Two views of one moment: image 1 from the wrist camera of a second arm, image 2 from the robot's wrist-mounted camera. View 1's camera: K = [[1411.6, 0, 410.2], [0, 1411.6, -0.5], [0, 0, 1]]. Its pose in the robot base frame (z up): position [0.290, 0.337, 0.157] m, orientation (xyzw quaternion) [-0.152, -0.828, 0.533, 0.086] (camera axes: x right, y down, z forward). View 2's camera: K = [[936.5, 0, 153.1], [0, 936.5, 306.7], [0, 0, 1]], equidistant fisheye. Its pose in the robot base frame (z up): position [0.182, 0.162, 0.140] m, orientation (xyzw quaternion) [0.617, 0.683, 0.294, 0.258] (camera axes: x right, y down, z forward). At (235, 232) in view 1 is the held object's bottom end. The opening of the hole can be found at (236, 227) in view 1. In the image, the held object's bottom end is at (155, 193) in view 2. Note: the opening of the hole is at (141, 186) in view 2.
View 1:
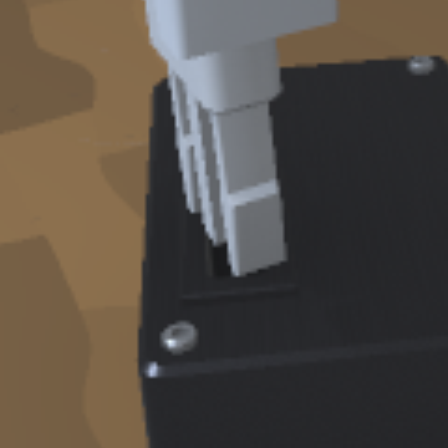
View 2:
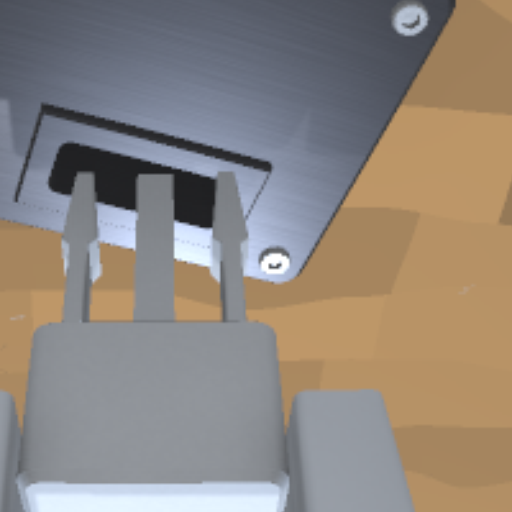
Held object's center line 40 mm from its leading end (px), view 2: (153, 456)
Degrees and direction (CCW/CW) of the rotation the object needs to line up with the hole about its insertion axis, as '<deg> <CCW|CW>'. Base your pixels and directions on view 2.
19 CW
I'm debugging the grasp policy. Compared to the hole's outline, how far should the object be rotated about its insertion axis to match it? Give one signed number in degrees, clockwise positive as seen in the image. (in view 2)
19°
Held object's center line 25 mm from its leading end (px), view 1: (214, 74)
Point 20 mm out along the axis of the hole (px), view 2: (141, 297)
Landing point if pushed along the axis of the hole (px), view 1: (235, 235)
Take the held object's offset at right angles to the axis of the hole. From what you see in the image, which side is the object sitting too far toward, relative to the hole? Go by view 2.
The right
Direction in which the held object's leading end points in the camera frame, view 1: [0.06, 0.91, 0.42]
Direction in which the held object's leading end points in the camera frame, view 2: [0.01, -0.74, 0.67]
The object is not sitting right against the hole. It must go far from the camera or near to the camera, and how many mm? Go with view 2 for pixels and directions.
Near to the camera, by 0.7 mm.
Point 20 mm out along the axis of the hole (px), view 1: (225, 102)
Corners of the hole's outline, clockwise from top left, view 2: (61, 139), (238, 184), (215, 231), (44, 190)
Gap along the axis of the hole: 0.4 mm
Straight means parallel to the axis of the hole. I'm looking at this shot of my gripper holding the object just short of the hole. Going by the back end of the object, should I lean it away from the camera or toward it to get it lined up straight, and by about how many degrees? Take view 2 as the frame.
Toward the camera, 2°
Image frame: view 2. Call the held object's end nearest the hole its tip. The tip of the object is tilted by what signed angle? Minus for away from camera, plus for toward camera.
+2°
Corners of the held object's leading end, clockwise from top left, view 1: (187, 206), (234, 192), (287, 260), (236, 277)
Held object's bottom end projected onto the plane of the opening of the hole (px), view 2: (155, 191)
